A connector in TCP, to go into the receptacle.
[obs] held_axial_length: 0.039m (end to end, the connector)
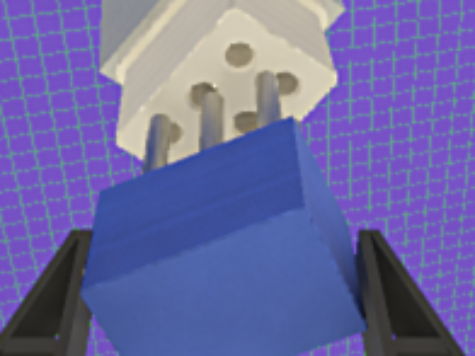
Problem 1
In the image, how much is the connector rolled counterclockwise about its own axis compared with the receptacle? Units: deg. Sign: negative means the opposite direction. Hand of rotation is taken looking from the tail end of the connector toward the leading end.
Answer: -27
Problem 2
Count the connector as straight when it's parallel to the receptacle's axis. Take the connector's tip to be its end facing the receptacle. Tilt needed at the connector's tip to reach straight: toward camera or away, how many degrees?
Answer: Toward, 2°
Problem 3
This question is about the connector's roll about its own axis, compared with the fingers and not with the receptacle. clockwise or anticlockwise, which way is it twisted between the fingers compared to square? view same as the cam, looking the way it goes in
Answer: anticlockwise
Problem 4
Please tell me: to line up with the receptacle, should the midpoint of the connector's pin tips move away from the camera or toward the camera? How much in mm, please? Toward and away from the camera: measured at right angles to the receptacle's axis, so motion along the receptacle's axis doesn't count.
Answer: 1 mm toward
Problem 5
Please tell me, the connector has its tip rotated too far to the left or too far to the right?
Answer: Too far to the right.
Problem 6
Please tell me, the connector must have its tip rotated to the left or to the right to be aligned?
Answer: To the left.
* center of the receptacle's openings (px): [225, 111]
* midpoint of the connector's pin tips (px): [225, 124]
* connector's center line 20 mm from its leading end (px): [225, 206]
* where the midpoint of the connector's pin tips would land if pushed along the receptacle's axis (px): [224, 115]
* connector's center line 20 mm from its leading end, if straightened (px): [230, 209]
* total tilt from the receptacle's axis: 3°
